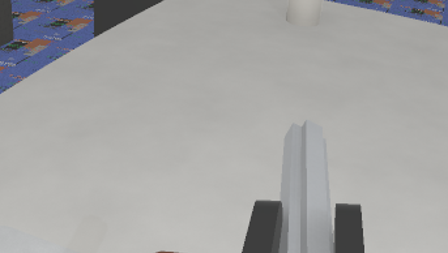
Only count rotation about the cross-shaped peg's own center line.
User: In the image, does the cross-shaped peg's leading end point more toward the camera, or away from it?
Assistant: Away
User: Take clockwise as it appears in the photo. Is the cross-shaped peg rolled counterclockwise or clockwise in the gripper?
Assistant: Clockwise
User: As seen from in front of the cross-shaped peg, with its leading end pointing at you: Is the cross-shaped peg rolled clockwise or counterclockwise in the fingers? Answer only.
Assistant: Counterclockwise
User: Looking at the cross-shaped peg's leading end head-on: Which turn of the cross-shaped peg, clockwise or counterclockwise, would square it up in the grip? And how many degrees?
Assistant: 27.9° clockwise
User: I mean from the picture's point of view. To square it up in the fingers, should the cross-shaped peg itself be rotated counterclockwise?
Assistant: Yes
